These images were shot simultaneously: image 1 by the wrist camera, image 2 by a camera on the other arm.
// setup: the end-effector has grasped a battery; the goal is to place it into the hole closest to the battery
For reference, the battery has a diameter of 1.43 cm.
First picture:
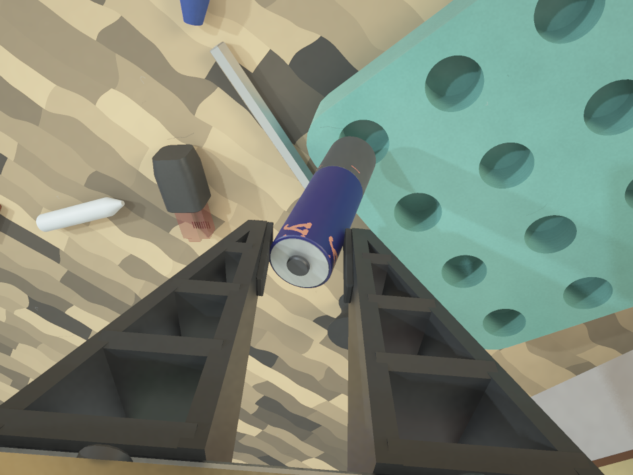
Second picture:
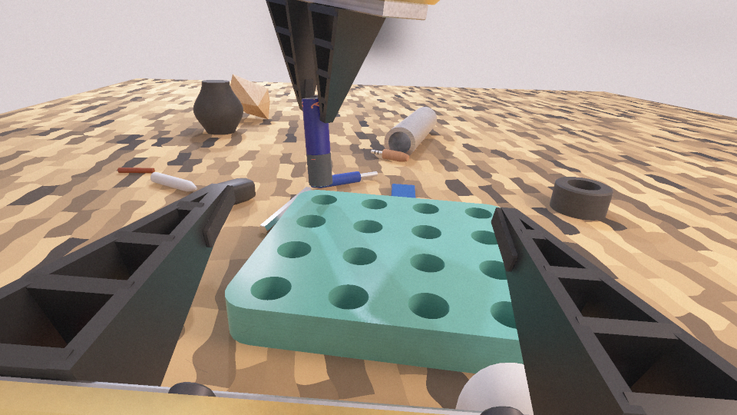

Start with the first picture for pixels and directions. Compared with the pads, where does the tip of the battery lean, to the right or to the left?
right

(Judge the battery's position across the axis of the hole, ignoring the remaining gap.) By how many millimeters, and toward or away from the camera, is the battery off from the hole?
1 mm away from the camera.

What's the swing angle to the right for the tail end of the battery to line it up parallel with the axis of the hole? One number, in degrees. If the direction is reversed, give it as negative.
7.5

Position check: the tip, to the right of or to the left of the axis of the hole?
left
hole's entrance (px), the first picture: (363, 143)
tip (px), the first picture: (352, 158)
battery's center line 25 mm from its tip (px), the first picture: (329, 202)
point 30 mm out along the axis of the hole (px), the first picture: (354, 195)
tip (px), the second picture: (320, 184)
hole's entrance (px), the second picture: (324, 199)
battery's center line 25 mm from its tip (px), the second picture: (317, 142)
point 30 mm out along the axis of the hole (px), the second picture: (323, 151)
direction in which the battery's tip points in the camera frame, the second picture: [0.04, 0.95, 0.30]
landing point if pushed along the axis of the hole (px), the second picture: (320, 198)
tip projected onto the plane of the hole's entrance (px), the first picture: (355, 144)
